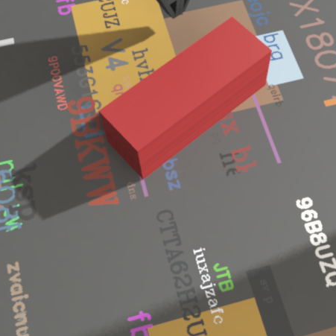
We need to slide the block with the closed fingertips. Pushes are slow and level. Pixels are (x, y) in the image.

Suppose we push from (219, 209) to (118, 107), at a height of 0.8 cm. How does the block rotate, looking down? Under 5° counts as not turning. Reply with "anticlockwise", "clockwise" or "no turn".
clockwise
